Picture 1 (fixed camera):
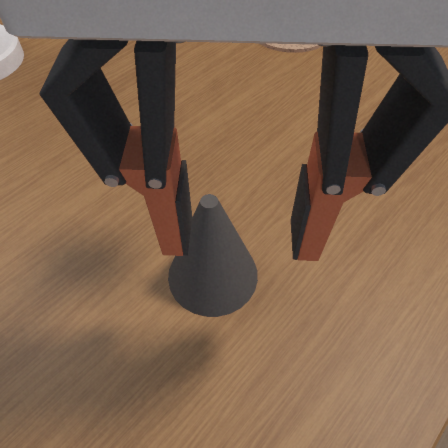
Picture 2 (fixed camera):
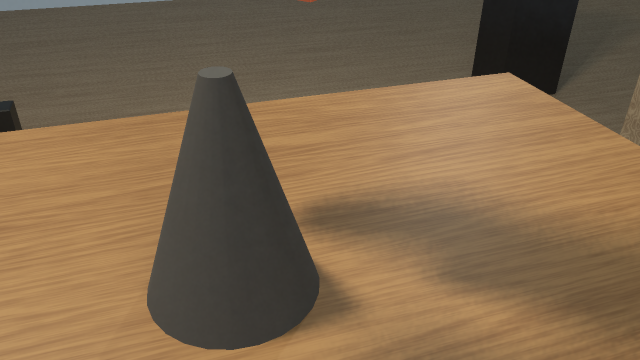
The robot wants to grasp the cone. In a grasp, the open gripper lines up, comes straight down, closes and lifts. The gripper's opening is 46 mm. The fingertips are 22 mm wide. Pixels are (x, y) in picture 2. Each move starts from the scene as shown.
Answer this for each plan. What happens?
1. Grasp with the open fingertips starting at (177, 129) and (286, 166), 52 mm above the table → It's held firmly, and lifts cleanly.
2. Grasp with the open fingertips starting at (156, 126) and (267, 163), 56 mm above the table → It's held firmly, and lifts cleanly.
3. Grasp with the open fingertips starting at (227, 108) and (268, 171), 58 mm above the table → It's held firmly, and lifts cleanly.
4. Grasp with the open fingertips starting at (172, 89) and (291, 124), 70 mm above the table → It's held firmly, and lifts cleanly.
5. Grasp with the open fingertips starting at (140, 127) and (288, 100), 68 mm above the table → It's held firmly, and lifts cleanly.
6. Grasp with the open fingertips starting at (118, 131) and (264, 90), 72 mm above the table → It's held firmly, and lifts cleanly.
